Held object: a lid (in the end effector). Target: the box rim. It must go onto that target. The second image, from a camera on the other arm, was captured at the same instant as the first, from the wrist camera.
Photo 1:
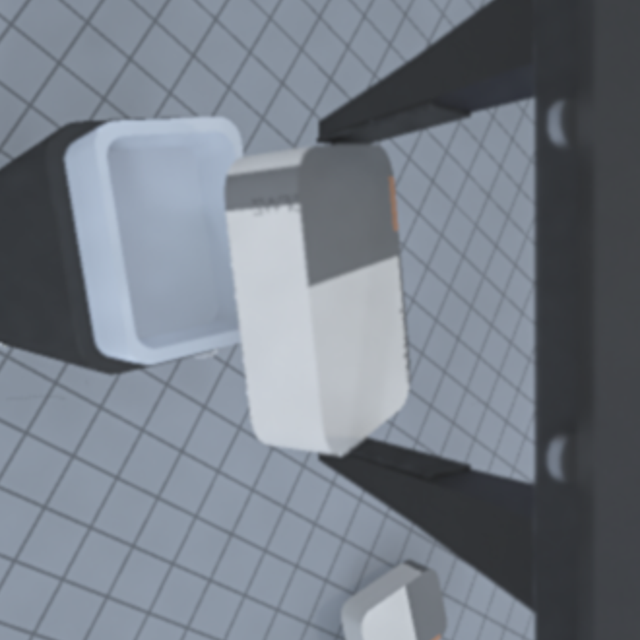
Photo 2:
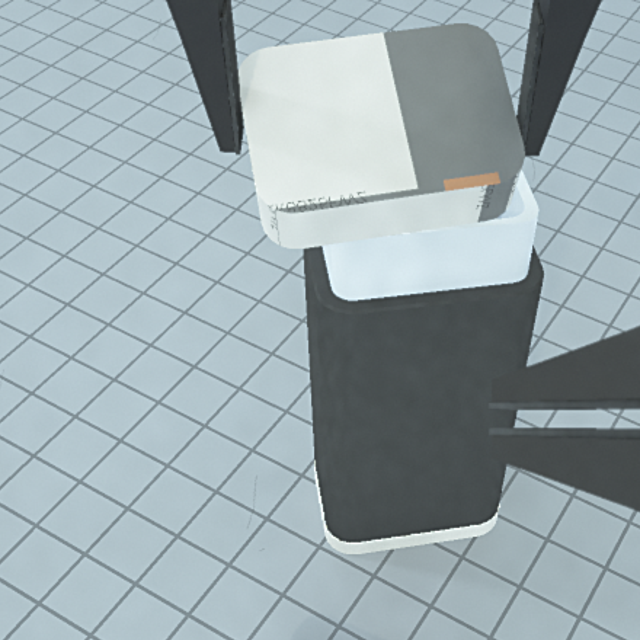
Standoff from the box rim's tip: 16.5 mm
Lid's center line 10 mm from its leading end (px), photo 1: (342, 291)
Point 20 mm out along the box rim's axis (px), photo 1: (242, 228)

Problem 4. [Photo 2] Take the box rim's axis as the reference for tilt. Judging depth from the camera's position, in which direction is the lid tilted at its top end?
Toward the camera's position

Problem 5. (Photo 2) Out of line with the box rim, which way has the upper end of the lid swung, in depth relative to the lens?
Toward the lens
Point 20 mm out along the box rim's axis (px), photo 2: (430, 103)
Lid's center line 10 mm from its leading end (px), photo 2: (379, 126)

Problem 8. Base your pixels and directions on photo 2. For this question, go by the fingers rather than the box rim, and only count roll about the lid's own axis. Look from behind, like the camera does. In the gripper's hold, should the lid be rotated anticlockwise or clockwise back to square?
It should be rotated clockwise by 10 degrees.

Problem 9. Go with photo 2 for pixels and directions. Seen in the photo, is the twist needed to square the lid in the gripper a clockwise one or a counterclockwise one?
It's a clockwise twist.
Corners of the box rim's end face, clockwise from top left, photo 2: (312, 152), (506, 134), (544, 220), (333, 241)
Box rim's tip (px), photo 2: (424, 185)
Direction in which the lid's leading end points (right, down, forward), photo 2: [-0.05, 0.30, 0.95]
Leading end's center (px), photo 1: (293, 292)
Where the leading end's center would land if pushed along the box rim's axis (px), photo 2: (376, 223)

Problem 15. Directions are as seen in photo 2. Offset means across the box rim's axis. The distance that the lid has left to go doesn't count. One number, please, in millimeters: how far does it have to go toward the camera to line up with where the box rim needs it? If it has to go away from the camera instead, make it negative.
-13.5 mm

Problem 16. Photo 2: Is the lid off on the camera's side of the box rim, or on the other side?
the camera's side
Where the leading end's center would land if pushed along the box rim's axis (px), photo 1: (244, 292)
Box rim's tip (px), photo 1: (187, 237)
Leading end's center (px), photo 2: (378, 156)

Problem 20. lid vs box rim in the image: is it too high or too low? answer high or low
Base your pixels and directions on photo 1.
low

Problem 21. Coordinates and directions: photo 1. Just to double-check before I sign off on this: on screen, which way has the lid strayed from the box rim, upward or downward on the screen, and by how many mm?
Downward, 11.5 mm

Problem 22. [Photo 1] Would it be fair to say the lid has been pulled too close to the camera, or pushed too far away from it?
pushed

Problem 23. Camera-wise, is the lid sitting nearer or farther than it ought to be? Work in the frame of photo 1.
farther
